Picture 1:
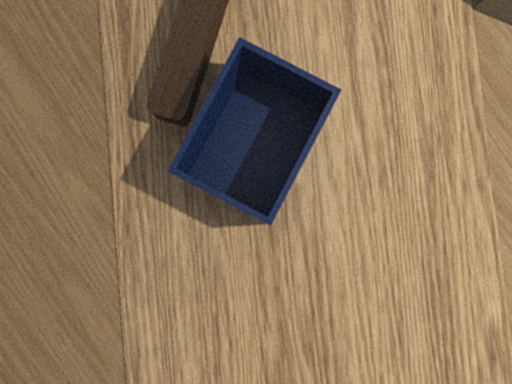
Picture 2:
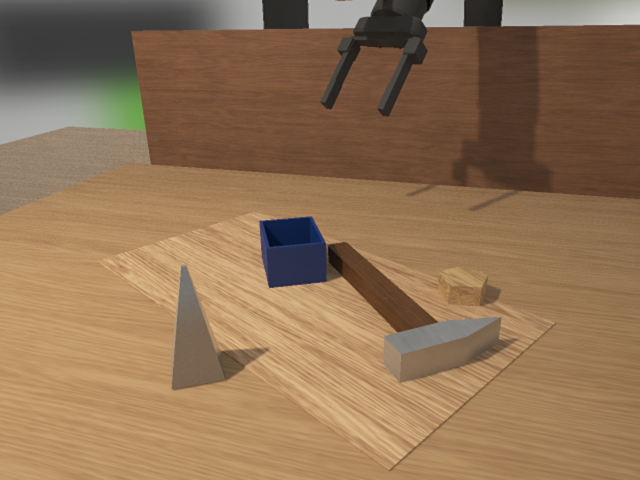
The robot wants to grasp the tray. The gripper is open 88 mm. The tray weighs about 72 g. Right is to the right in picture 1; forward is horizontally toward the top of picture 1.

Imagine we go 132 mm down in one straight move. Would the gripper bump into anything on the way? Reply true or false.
false
